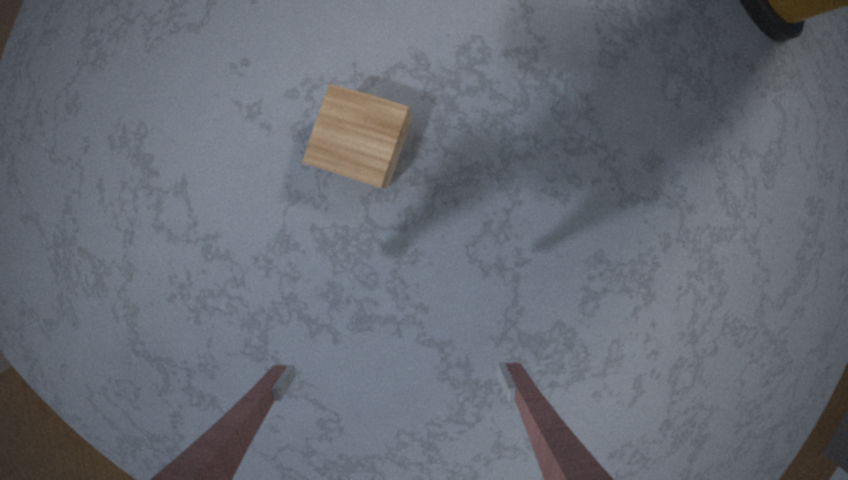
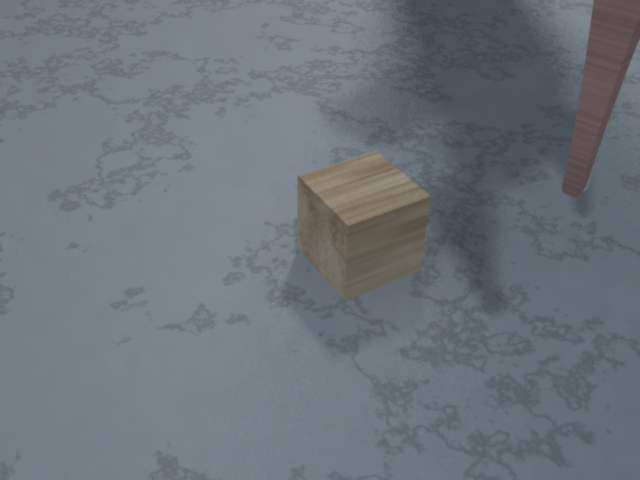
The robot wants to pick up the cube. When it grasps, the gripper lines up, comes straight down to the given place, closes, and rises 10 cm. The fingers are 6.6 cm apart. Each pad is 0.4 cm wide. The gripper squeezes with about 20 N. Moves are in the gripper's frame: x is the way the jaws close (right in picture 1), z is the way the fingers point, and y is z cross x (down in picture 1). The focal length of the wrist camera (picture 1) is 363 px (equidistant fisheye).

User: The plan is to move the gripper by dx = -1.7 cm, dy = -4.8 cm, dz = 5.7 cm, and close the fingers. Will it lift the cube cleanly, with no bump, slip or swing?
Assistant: No

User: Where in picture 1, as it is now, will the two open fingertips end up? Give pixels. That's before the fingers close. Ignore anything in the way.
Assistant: [291, 213] and [434, 208]

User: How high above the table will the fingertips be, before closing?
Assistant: 2.2 cm

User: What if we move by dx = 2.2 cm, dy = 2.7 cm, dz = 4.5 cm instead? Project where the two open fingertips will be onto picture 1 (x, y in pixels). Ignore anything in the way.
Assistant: [379, 375] and [521, 369]

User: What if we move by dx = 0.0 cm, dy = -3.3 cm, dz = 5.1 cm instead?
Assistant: [324, 246] and [475, 242]

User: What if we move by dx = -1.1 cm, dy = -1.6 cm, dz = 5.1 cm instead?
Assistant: [304, 283] and [451, 280]
